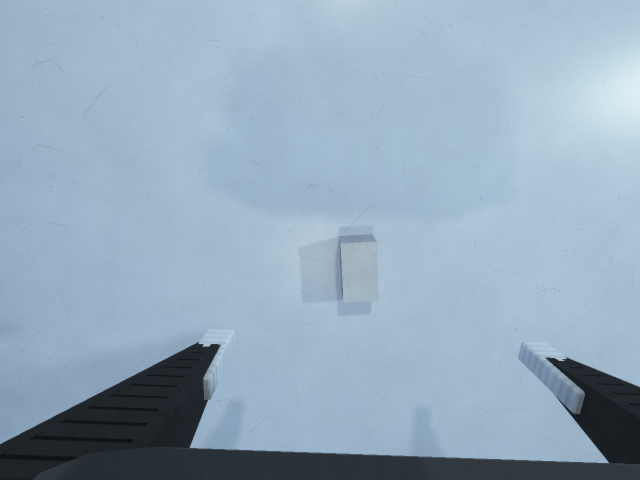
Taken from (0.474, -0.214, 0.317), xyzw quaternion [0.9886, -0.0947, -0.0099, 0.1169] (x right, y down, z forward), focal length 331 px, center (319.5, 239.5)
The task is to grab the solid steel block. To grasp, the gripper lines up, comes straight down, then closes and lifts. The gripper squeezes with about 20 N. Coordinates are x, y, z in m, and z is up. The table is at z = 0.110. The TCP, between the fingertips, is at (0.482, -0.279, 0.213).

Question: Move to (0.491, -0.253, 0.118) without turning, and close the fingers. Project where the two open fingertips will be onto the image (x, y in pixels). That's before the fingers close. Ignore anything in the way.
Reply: (277, 216) and (440, 223)

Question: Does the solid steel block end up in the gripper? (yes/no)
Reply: no

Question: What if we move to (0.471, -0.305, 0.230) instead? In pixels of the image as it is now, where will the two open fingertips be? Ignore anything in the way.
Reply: (207, 444) and (518, 456)

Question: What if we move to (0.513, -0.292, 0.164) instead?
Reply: (325, 298) and (525, 306)
